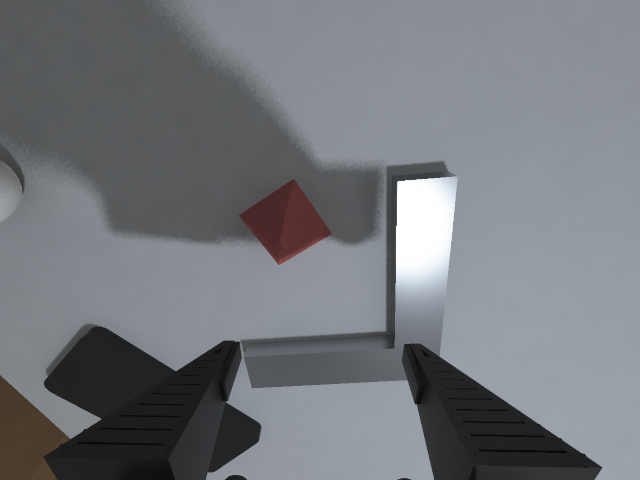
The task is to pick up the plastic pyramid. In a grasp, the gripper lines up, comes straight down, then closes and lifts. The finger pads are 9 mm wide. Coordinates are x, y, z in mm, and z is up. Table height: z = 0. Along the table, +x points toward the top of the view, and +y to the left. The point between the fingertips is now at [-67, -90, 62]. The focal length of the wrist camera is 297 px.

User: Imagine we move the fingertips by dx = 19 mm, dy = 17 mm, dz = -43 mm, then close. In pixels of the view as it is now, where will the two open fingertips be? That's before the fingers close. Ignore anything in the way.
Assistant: [224, 255] and [350, 257]

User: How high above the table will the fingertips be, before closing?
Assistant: 18 mm

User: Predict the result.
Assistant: It slips out of the fingers as they lift.
